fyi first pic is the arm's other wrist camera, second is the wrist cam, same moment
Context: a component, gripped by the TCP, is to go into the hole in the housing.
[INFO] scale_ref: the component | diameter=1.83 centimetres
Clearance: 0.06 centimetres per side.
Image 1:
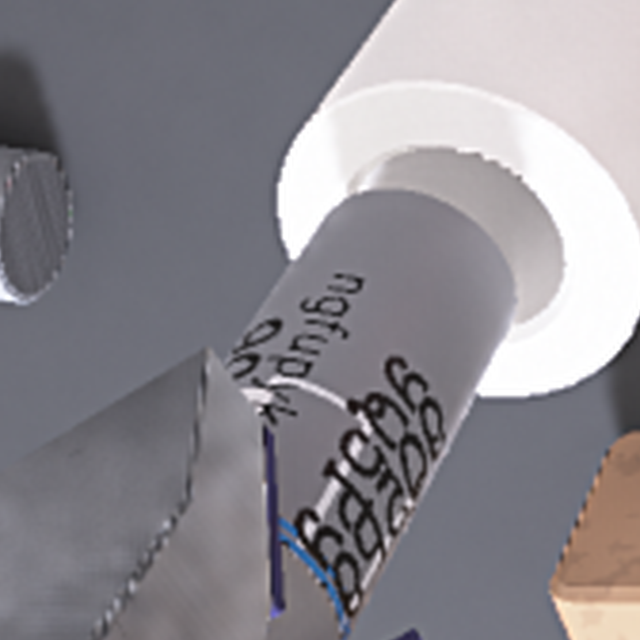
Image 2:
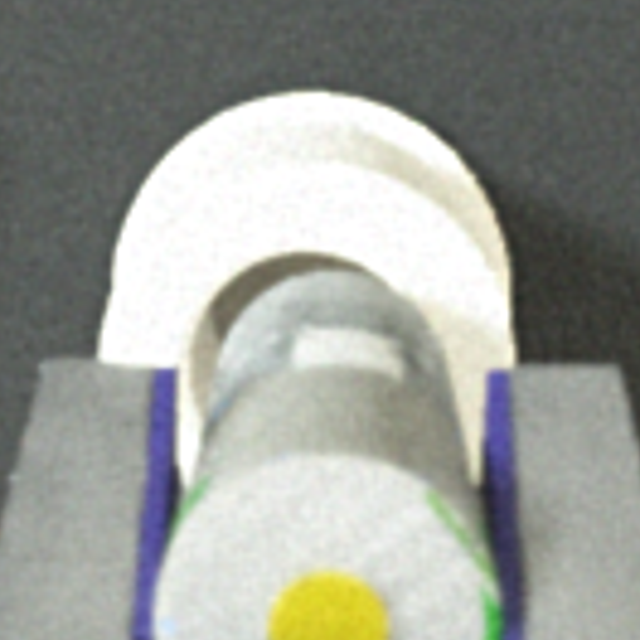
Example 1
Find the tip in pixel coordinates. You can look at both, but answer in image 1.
(414,275)
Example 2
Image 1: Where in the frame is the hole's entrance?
(453,249)
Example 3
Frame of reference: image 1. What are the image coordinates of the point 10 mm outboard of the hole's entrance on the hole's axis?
(413,319)
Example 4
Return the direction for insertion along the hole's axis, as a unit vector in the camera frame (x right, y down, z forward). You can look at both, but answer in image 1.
[0.42, -0.62, 0.66]
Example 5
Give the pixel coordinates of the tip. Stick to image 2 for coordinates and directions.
(333,387)
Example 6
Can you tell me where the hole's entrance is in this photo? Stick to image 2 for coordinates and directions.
(308,372)
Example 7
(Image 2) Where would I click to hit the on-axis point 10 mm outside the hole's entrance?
(306,397)
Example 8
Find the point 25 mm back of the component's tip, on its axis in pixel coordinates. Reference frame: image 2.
(332,458)
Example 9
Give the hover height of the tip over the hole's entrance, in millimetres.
6.6
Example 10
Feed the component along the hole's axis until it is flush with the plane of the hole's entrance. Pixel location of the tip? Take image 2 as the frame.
(333,371)
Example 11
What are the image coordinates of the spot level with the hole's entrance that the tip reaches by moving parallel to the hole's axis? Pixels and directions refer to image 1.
(440,230)
